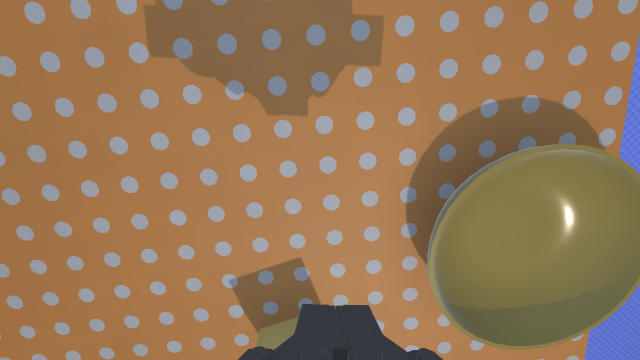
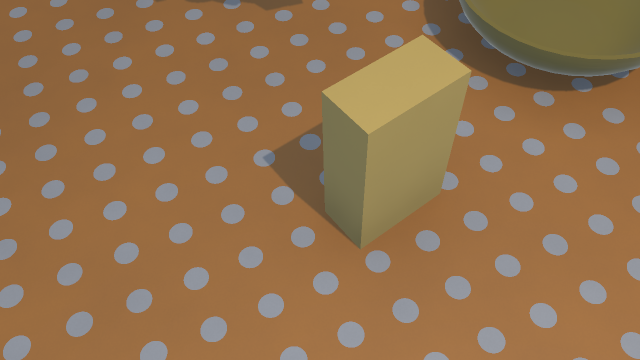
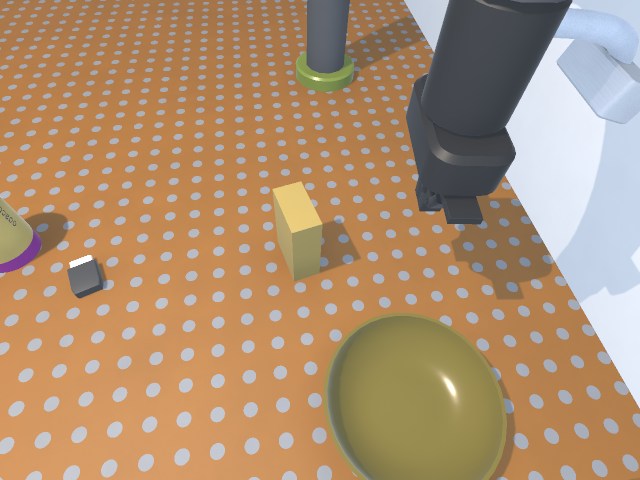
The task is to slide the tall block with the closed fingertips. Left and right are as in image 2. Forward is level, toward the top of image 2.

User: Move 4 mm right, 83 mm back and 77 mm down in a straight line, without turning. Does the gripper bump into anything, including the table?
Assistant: Yes
